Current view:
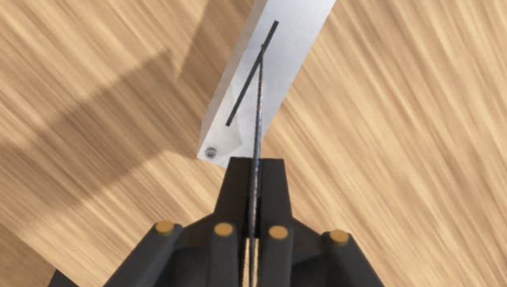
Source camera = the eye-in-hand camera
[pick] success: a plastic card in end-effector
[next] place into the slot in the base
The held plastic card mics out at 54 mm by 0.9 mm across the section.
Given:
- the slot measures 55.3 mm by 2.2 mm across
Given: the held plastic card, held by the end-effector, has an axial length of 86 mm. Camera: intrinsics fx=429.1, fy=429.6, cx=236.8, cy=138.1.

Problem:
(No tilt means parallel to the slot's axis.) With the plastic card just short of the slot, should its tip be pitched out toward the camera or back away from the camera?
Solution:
Back away from the camera
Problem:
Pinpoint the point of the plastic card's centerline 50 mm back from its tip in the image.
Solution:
[255, 184]
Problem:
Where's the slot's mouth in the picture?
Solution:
[250, 76]
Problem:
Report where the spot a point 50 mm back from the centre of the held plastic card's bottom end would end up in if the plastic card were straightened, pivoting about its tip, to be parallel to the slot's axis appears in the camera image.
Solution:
[269, 163]
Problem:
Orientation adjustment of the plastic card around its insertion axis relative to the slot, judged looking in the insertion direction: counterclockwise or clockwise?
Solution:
clockwise
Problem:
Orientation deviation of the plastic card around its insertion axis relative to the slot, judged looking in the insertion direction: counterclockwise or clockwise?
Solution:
counterclockwise
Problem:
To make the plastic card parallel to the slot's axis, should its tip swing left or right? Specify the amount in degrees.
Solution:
Left, 6 degrees
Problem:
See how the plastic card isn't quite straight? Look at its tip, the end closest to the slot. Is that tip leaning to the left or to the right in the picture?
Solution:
Right
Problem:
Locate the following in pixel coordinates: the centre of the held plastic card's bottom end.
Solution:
[261, 101]
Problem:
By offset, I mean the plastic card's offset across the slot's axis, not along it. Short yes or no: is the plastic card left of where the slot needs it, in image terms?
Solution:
No
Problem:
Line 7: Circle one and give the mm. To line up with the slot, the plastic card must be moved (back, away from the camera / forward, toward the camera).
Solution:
Forward, toward the camera, 5.4 mm
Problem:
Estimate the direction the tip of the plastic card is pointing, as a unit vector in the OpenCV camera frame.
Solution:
[0.08, -0.63, 0.77]
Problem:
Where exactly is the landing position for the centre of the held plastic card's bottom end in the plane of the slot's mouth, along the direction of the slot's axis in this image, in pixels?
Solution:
[259, 86]
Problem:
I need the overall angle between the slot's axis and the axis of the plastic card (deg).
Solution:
12 degrees
